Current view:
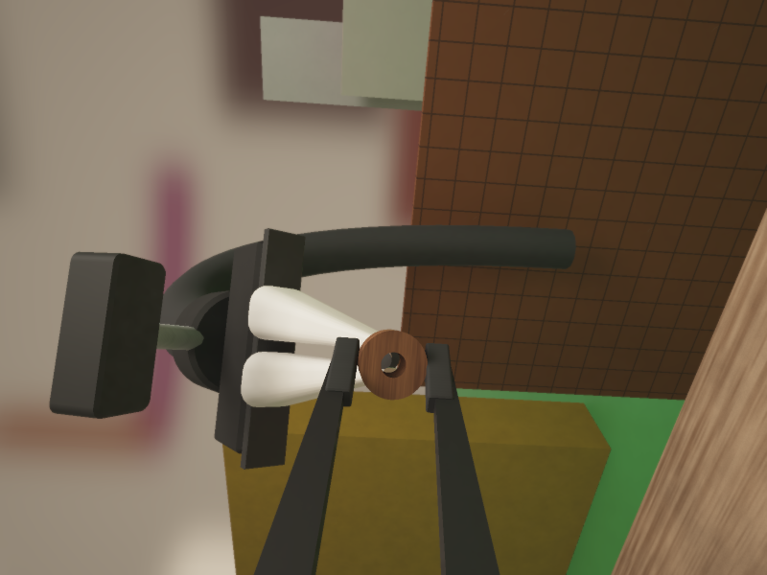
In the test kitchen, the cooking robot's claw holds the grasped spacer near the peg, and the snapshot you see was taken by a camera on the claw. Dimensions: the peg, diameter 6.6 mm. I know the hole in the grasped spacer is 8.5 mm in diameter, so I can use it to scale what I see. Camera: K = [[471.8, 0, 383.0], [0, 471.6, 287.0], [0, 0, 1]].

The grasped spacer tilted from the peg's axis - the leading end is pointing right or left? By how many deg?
Left, 6°

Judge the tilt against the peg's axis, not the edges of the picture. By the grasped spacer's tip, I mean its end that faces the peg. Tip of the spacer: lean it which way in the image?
Right

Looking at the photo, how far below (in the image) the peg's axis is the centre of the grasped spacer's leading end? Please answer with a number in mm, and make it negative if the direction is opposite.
0.3

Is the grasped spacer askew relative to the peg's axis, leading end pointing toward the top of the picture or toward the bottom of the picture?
Up

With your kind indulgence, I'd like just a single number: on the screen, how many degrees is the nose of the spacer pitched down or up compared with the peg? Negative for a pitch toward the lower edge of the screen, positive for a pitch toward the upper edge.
+3°
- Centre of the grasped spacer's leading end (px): [388, 360]
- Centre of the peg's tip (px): [382, 359]
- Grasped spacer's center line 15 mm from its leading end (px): [393, 364]
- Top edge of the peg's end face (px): [382, 350]
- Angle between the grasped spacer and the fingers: 36°
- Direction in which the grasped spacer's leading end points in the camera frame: [-0.09, 0.06, 0.99]
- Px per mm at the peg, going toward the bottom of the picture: 2.8

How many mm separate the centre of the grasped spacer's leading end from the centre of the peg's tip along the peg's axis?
Can't tell exactly when looking along the axis: about 0 to 6 mm. A side view would settle it.
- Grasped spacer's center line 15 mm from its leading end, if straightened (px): [388, 362]
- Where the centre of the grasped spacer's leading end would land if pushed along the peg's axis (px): [388, 360]
